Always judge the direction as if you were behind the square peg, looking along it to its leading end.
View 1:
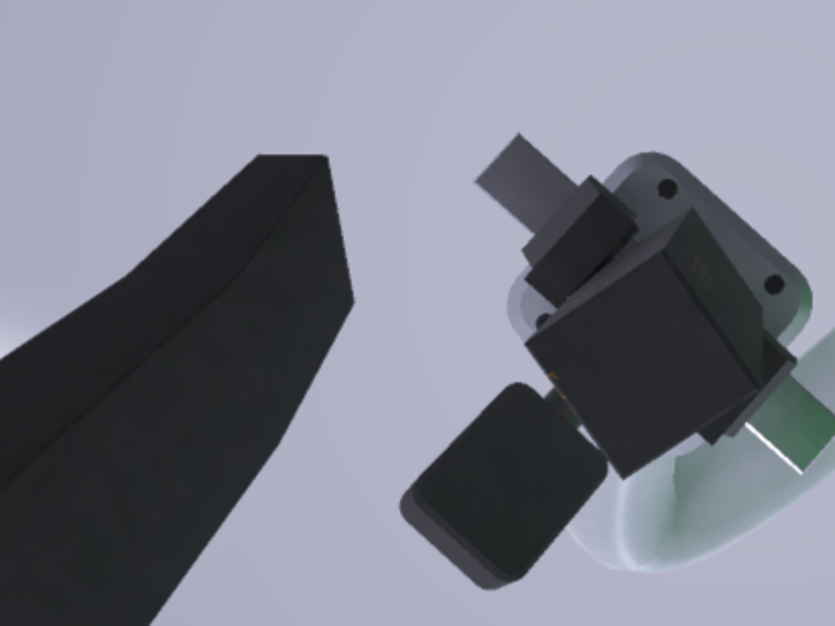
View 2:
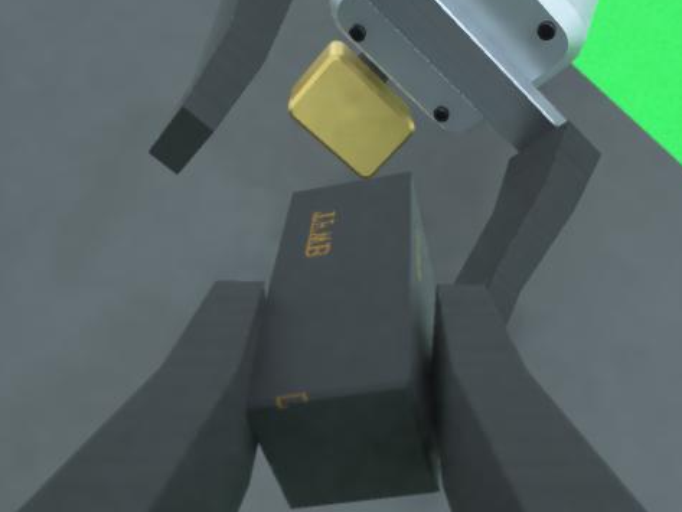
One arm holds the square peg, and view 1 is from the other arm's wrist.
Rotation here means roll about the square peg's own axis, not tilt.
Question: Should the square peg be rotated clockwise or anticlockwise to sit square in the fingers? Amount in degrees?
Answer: Clockwise, 14°

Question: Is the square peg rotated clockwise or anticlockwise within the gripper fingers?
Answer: Anticlockwise

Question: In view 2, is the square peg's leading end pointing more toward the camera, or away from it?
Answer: Away
